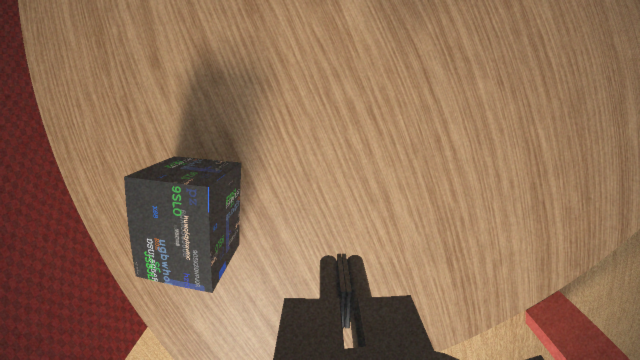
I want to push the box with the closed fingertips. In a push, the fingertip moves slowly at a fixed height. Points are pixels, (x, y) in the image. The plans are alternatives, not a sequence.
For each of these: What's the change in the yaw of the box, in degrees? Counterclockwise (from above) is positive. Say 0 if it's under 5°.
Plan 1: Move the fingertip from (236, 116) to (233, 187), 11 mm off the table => -12
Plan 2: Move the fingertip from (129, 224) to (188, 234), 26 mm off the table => 30
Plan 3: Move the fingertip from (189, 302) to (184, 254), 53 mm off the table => 0
